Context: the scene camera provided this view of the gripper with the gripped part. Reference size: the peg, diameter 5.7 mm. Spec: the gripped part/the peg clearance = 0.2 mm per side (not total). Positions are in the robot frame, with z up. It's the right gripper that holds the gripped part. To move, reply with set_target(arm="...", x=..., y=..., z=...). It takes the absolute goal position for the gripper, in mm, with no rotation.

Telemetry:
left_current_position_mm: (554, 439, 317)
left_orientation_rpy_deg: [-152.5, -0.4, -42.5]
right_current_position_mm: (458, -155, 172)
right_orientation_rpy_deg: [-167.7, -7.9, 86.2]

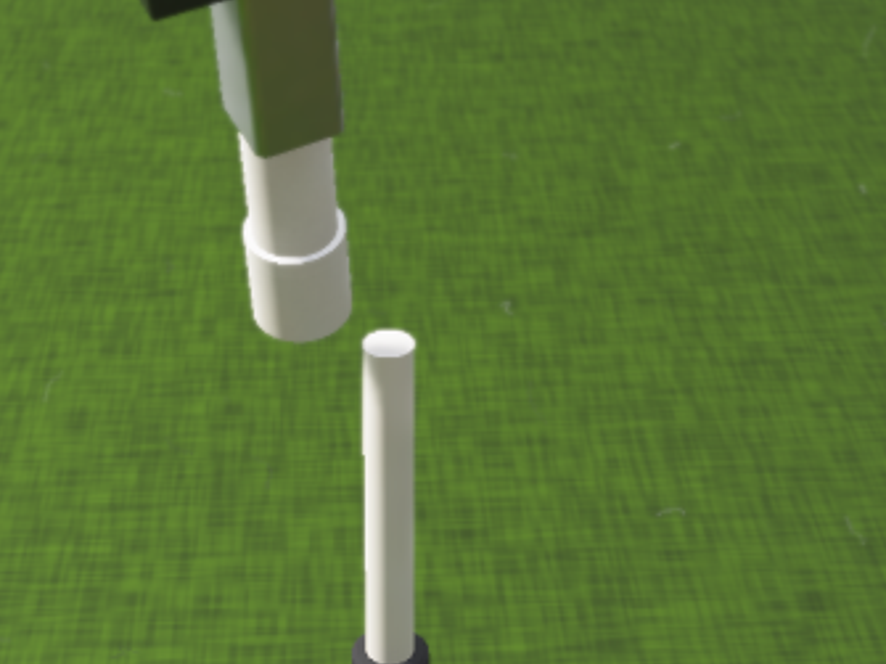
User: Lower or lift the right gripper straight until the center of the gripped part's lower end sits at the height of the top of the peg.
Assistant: set_target(arm="right", x=458, y=-155, z=165)
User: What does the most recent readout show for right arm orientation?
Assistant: [-167.7, -7.9, 86.2]
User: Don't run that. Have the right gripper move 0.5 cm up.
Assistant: set_target(arm="right", x=458, y=-155, z=177)
